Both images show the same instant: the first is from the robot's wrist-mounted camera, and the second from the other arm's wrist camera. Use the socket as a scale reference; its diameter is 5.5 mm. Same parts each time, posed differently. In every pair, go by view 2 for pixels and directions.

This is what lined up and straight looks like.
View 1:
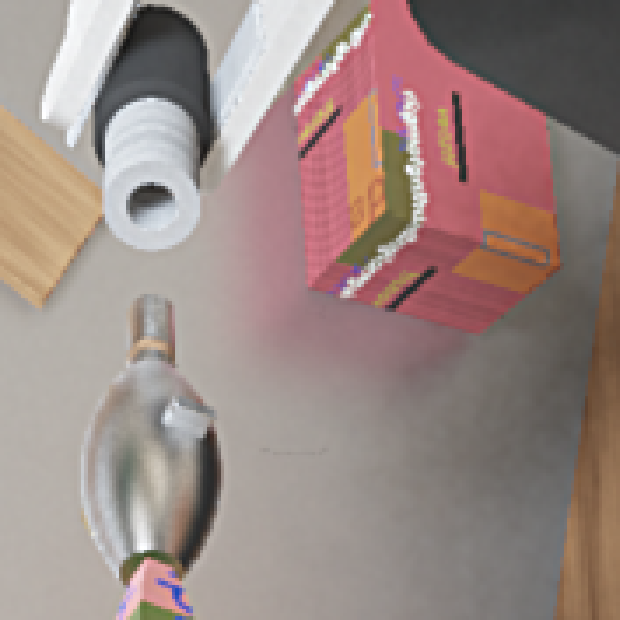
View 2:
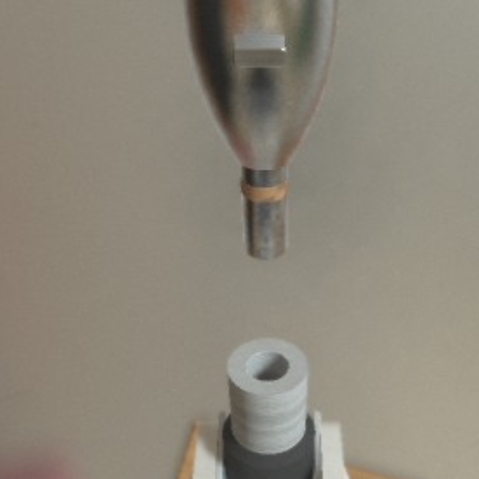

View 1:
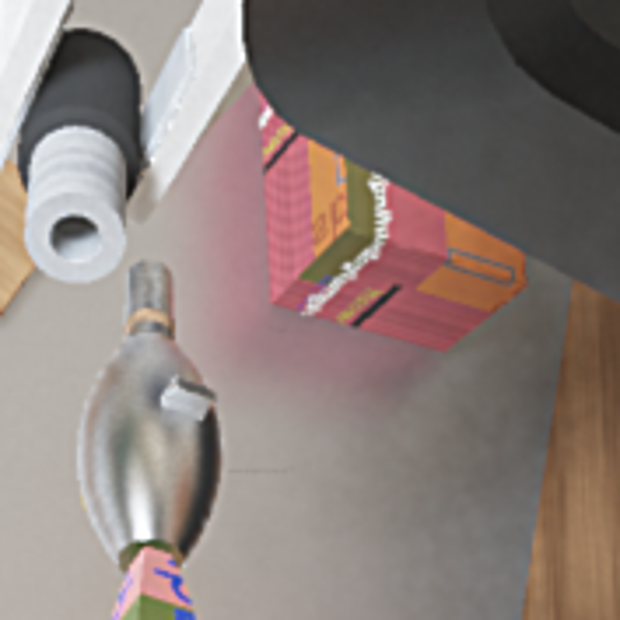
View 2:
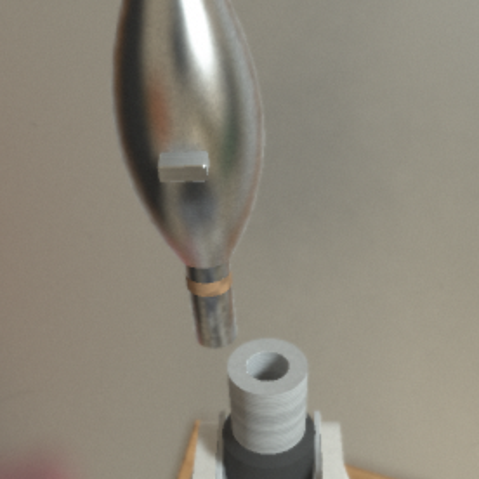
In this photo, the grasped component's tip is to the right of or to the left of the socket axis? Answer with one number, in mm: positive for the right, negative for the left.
-6.1

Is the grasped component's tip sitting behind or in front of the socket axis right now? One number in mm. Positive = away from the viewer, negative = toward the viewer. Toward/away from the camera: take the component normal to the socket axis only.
-5.8

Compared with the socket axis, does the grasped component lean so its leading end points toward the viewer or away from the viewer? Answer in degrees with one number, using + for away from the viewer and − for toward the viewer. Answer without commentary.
-4

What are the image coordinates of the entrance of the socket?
(267, 365)

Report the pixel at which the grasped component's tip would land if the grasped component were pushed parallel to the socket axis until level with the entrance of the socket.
(222, 400)

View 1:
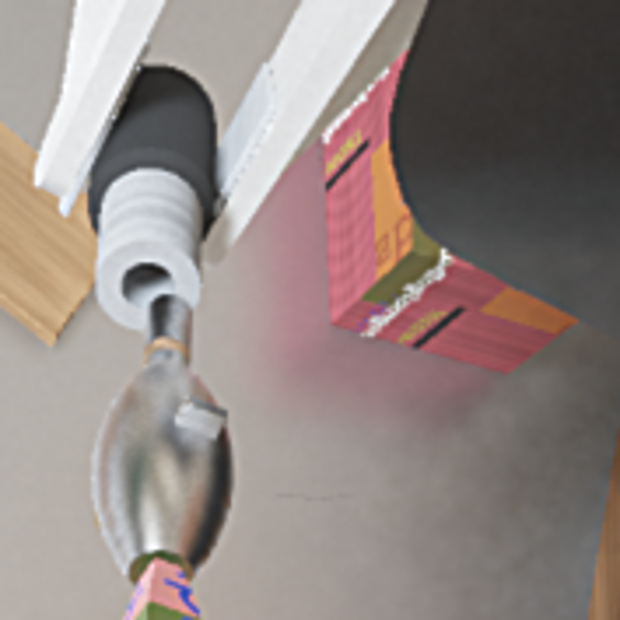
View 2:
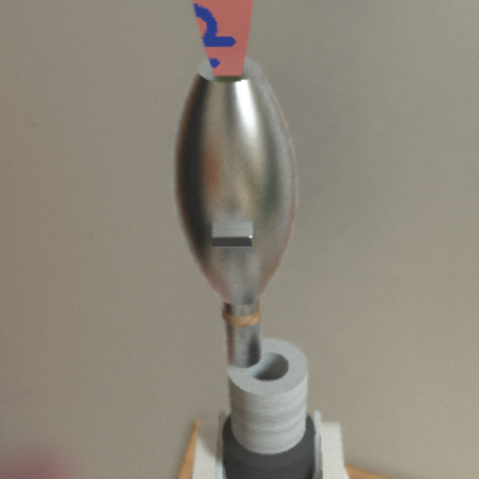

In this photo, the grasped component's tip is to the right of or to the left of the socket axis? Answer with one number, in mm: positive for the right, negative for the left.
-3.1

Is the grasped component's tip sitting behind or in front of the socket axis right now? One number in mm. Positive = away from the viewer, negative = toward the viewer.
1.7

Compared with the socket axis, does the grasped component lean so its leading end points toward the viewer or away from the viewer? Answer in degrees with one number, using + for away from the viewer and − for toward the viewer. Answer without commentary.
0

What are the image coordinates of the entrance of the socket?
(267, 365)

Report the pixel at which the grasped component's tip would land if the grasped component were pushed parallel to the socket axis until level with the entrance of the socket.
(244, 357)

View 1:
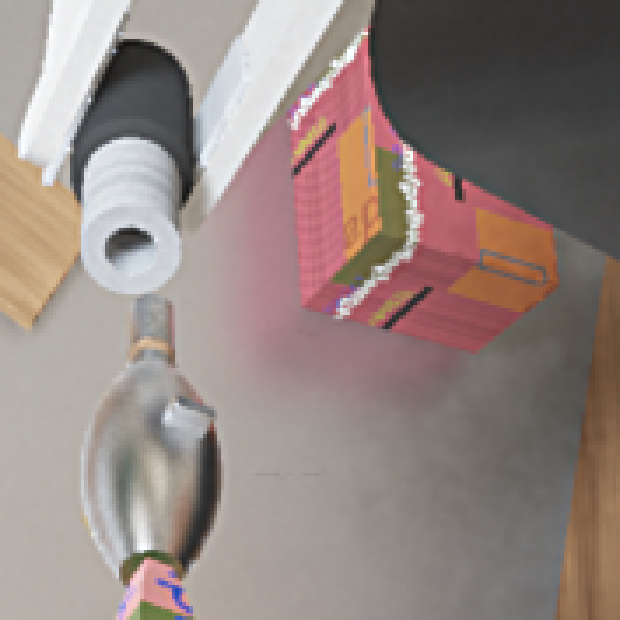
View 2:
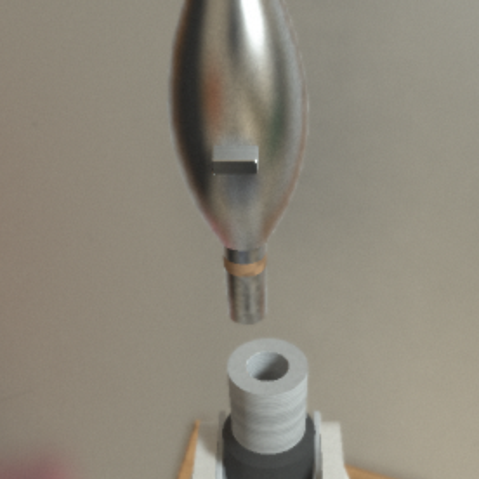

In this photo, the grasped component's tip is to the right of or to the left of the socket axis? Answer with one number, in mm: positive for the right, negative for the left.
-2.3

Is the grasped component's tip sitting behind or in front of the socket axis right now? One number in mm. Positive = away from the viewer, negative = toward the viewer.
-0.1

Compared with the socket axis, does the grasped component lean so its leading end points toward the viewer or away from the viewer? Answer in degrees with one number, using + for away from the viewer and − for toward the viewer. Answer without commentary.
0

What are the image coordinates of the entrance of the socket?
(267, 365)

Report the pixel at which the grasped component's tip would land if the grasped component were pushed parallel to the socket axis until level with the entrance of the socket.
(249, 367)

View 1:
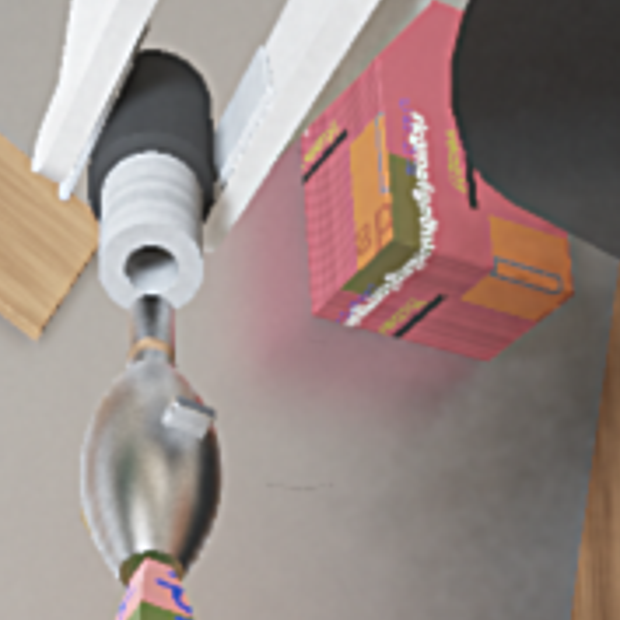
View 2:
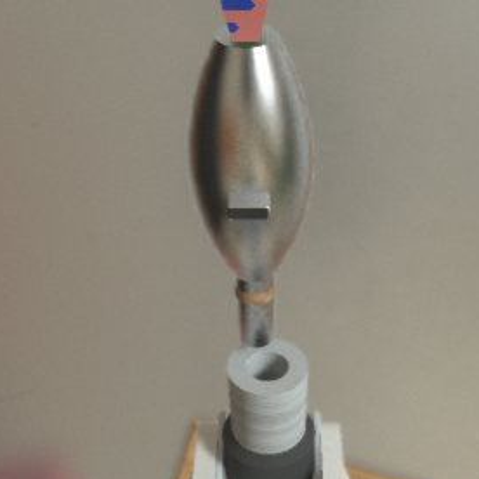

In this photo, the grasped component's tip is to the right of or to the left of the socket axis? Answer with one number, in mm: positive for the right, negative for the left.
-1.3

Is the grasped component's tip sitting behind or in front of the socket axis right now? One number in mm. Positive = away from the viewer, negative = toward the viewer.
2.9

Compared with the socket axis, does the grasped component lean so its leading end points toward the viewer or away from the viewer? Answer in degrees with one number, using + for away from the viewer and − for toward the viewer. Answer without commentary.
0

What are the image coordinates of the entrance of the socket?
(267, 365)

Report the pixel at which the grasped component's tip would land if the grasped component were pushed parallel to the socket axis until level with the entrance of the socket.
(257, 351)

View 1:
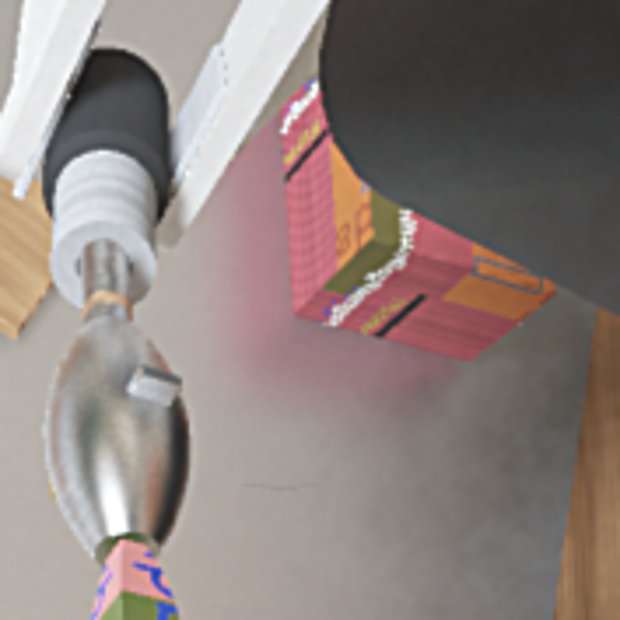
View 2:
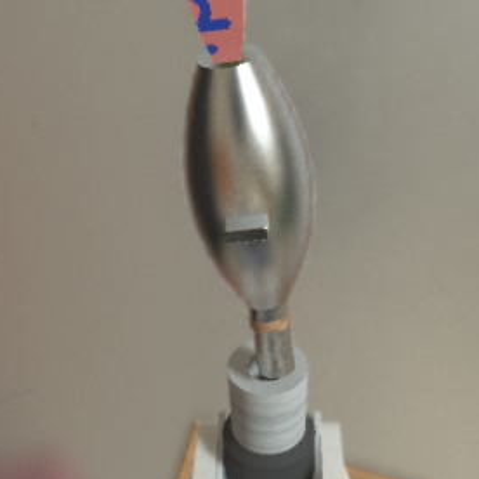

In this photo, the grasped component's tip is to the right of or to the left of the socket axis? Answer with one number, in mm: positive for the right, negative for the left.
1.2

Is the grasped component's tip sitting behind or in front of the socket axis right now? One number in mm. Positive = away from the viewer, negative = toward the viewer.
-2.7

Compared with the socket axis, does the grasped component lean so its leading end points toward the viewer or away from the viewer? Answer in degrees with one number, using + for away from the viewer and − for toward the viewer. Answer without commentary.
-4

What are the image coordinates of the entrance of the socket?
(267, 365)

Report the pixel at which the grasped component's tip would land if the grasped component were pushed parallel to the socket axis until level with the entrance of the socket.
(277, 380)
